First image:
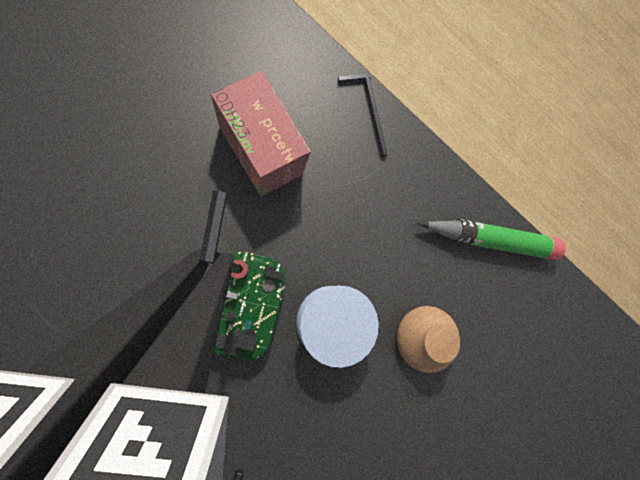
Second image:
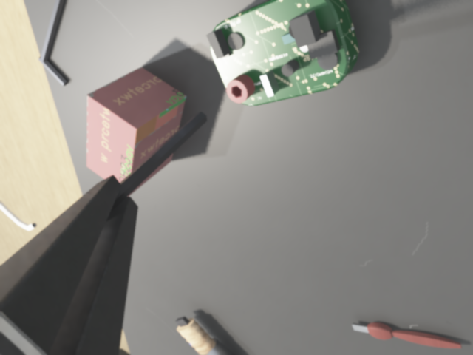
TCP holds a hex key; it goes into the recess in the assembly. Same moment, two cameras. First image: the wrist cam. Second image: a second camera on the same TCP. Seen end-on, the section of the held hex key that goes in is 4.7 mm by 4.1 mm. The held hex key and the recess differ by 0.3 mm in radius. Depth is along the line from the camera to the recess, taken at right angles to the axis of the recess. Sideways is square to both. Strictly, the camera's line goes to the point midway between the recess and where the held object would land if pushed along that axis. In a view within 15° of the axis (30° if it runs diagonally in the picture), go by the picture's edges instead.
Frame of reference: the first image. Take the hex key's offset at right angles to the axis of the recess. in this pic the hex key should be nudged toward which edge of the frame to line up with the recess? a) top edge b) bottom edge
a

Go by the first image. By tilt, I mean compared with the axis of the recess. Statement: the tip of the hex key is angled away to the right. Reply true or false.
true
